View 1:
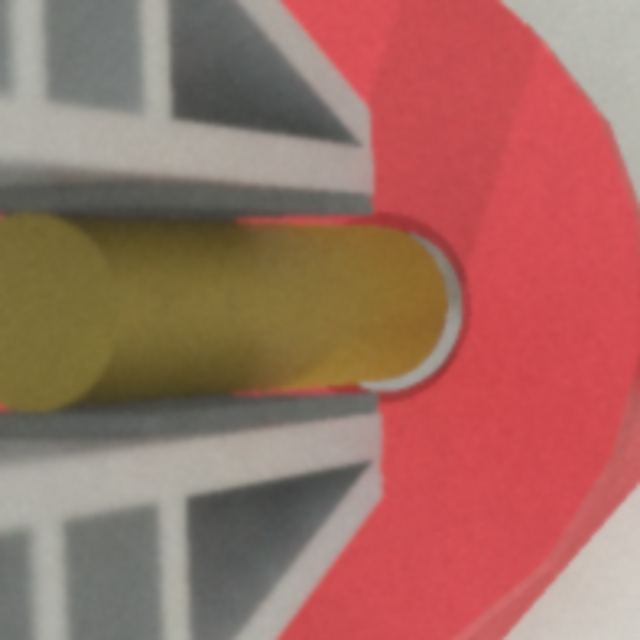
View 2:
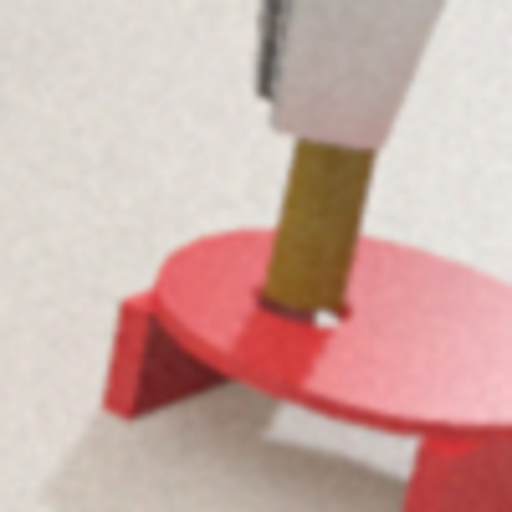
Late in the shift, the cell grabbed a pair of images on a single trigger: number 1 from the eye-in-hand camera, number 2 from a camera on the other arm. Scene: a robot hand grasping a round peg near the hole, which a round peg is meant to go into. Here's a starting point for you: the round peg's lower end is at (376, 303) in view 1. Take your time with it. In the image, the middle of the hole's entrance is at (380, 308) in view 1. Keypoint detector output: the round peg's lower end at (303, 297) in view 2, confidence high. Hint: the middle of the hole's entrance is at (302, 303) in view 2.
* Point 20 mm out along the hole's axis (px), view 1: (178, 243)
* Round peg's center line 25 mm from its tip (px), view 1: (84, 311)
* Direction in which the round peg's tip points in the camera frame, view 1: [0.29, -0.07, 0.95]
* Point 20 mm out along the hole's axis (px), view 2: (349, 70)
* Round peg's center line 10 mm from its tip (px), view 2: (329, 177)
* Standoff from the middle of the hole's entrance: 1 mm
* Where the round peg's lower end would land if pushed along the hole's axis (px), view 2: (301, 303)
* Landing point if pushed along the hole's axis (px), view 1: (381, 305)

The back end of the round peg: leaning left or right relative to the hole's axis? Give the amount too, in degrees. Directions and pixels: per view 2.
Right, 1°

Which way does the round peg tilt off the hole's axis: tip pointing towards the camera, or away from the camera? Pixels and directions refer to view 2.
Towards

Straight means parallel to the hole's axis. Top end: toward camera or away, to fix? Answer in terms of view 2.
toward

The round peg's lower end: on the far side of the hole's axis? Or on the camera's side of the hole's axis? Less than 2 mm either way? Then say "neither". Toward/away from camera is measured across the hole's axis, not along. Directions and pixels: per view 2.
neither

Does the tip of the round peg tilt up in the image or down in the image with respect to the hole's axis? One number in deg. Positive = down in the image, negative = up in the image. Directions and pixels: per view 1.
-7
